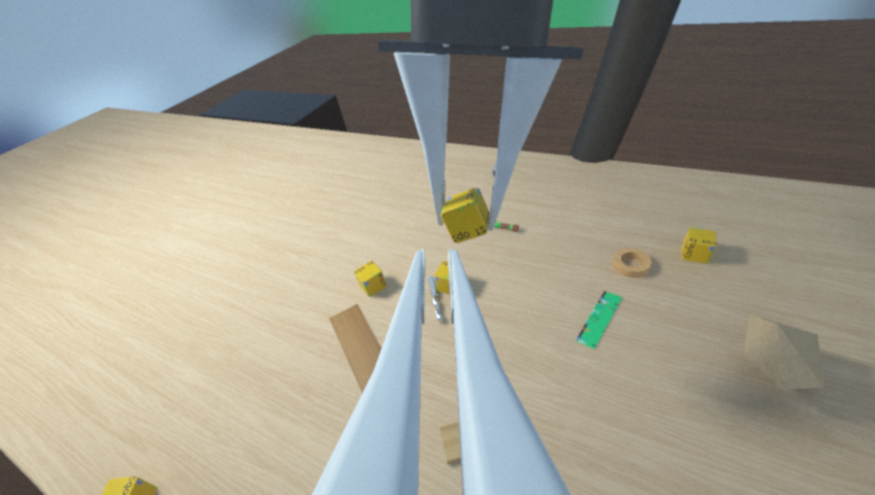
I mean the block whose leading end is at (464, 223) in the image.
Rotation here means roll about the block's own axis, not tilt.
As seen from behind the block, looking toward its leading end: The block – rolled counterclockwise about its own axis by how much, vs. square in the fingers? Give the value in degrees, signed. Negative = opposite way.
-27
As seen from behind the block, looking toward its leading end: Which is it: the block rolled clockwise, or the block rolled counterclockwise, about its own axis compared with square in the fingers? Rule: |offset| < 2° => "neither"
Clockwise
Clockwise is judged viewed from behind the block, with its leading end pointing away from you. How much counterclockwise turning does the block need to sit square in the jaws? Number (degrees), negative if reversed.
27
